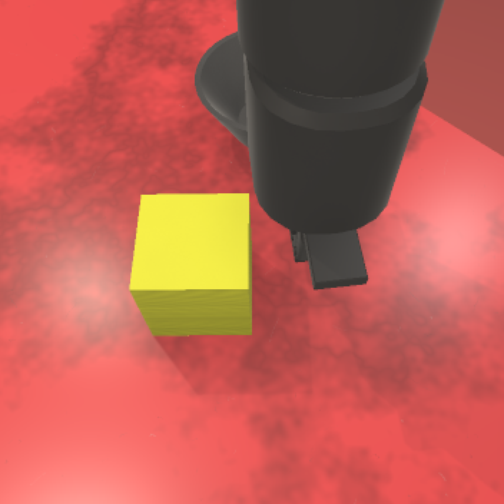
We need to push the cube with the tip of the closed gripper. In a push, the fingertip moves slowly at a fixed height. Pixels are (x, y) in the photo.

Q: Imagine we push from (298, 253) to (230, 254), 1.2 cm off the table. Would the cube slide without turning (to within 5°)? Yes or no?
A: No
